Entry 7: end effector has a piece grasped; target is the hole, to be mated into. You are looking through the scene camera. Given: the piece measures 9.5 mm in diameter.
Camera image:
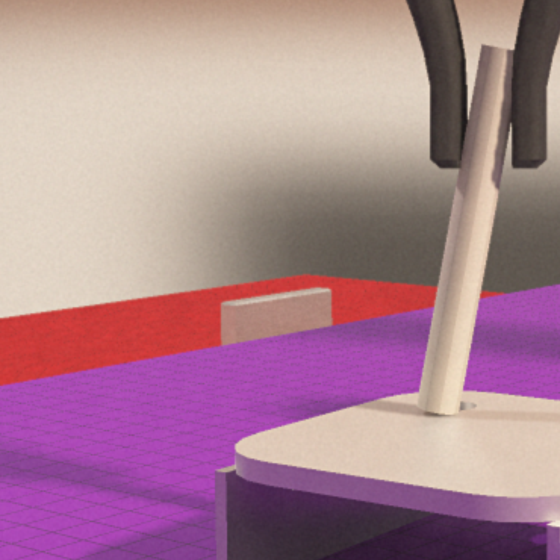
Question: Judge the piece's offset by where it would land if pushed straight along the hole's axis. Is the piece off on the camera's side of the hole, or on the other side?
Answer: the camera's side

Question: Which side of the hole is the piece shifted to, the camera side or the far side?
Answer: The camera side, 7 mm.

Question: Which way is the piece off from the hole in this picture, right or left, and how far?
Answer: Left, 3 mm

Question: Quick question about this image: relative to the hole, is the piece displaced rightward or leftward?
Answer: It's displaced leftward.

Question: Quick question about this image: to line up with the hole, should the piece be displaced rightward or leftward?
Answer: It should be displaced rightward.

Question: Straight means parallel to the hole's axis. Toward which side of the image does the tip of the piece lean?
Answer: Left

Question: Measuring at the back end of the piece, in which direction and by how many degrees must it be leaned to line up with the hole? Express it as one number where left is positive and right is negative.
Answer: +11°
